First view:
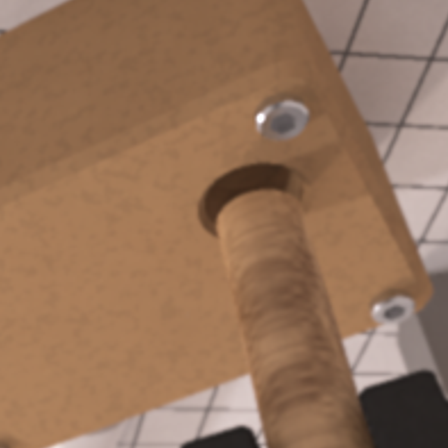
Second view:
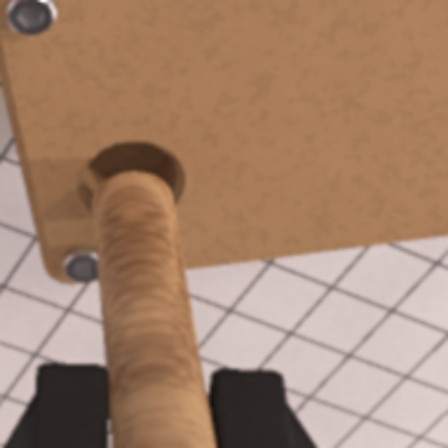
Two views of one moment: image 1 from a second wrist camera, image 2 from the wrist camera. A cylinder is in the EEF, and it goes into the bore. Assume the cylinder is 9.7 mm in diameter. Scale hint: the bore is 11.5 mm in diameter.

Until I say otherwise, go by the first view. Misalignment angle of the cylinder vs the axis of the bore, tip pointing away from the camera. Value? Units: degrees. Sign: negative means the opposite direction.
-0.8
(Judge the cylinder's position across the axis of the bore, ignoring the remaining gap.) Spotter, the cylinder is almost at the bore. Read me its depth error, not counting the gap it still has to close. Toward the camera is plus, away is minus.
+1 mm
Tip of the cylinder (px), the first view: (259, 219)
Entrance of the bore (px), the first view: (255, 204)
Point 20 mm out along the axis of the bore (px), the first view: (293, 347)
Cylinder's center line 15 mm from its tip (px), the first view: (288, 328)
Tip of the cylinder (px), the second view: (132, 203)
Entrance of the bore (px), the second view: (131, 183)
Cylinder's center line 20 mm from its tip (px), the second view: (148, 327)
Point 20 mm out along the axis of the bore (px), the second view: (145, 304)
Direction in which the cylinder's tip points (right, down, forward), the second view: [0.00, -0.51, 0.86]
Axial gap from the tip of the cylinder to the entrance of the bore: 3 mm
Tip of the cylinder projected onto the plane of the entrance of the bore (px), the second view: (130, 187)
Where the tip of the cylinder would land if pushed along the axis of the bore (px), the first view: (254, 200)
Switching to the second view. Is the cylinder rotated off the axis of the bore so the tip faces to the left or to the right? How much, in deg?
0.2 degrees left
